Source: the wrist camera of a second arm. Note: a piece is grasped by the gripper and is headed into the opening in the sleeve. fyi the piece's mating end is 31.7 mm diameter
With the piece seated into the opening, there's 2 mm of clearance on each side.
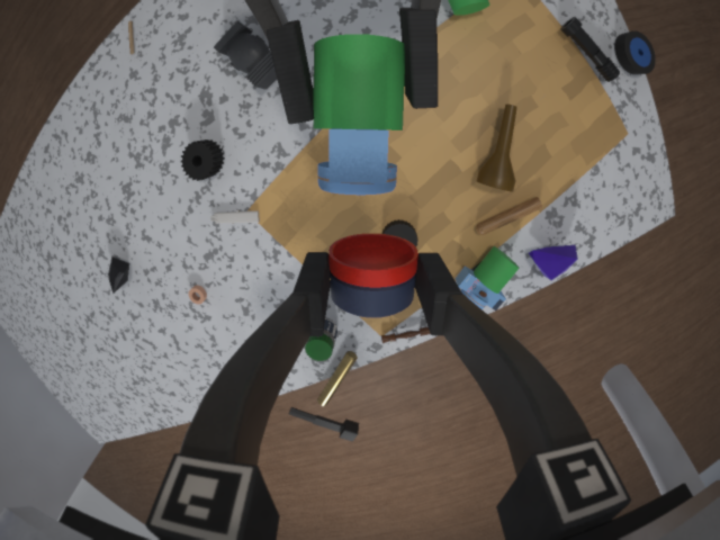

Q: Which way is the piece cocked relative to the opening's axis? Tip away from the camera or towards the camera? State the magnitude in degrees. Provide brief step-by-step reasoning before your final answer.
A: If it were straight, the piece would be seen about 77° from end-on
It's seen about 79° from end-on
Its tail end leans 79 - 77 = 2° away from the camera, so its tip points towards the camera
Answer: 2° towards
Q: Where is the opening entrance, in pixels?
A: (373, 249)
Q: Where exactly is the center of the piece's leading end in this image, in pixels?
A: (357, 187)
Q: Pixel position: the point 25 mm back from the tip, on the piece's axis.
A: (358, 126)
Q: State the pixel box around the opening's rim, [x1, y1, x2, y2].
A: [333, 234, 413, 268]
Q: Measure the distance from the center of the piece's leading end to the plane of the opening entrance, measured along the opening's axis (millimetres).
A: 27.9
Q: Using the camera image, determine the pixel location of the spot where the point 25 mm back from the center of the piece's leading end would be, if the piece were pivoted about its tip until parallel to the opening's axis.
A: (357, 126)
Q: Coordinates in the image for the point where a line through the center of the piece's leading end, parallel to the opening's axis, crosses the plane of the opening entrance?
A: (356, 249)
